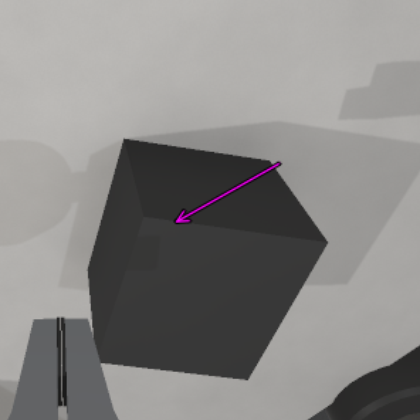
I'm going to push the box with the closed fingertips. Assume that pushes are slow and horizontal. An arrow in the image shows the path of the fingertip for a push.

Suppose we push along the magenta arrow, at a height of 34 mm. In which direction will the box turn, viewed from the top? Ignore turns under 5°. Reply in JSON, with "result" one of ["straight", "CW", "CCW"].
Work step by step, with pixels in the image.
The push goes from (279, 163) to (176, 221).
In the image, it goes mostly left.
The center of mass is at (185, 258). Projected to the push's height, it's at (187, 263).
The push's line passes above the center of mass.
Pushing left, above the center of mass, turns it counterclockwise.
Answer: {"result": "CCW"}
